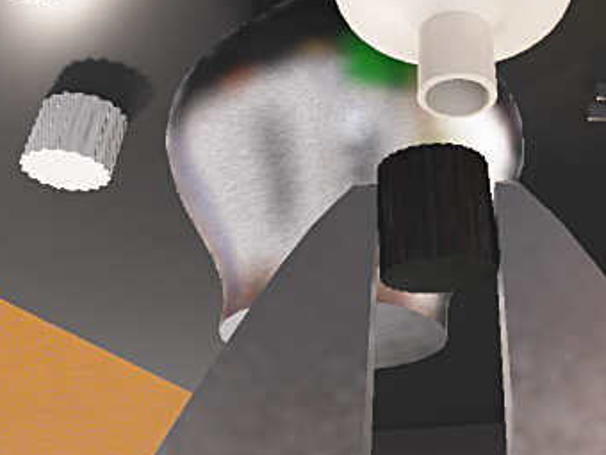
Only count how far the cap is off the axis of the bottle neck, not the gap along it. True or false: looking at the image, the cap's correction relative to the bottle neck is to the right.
True

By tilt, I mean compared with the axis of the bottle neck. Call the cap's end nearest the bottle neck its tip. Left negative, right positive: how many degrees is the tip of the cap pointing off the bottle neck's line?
-3°

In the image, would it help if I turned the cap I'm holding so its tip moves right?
Yes

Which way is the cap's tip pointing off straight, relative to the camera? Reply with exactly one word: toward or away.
toward

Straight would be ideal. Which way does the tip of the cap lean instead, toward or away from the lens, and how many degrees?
Toward the lens, 4°

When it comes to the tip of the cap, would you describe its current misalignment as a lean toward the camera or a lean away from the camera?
Toward

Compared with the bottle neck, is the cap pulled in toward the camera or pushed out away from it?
Pushed out

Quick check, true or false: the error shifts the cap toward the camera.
False
